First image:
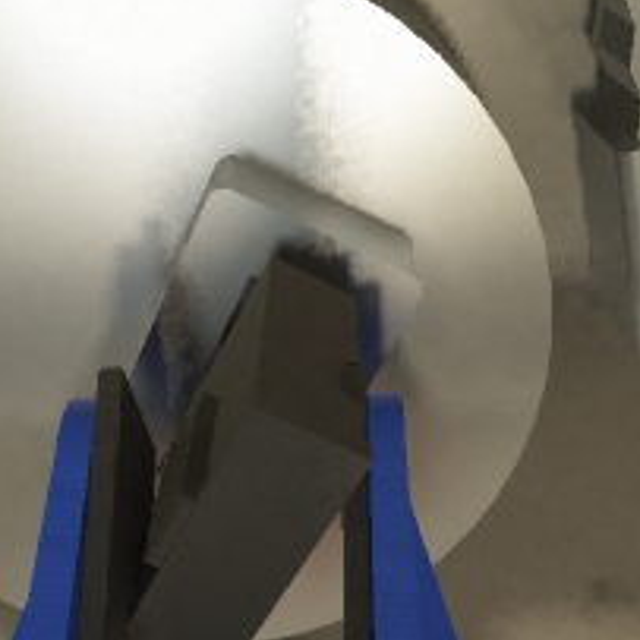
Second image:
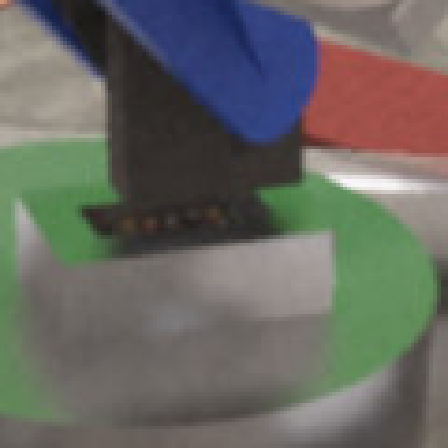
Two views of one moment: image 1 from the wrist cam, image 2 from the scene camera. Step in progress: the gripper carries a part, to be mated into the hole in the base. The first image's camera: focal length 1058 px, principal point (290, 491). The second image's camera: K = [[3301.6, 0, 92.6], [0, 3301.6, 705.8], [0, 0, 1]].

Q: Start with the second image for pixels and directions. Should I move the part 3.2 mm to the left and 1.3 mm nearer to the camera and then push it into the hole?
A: Not yet. Swing the part's back end 2.7° to the right, pivoting on its leading end. Then make that move, and push it straight in.

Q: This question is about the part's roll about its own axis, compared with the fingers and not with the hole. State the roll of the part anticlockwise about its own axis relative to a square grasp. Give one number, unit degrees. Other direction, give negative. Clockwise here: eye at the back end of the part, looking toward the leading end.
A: -29.4

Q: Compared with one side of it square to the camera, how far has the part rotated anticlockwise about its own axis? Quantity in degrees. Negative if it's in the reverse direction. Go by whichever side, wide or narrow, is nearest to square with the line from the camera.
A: 16.9
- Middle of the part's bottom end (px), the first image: (256, 376)
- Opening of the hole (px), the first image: (242, 395)
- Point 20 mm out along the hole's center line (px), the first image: (228, 523)
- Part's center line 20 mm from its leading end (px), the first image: (239, 518)
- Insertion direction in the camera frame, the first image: [0.01, -0.53, 0.85]
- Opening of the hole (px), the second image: (175, 210)
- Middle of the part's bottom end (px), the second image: (205, 184)
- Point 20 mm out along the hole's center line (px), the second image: (181, 43)
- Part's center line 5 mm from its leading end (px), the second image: (205, 143)
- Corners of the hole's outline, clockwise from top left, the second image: (76, 207), (251, 185), (275, 214), (97, 237)
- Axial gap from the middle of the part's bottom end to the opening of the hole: 2.8 mm
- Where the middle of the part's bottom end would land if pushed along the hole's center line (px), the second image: (205, 206)
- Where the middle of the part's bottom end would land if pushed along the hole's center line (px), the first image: (257, 362)
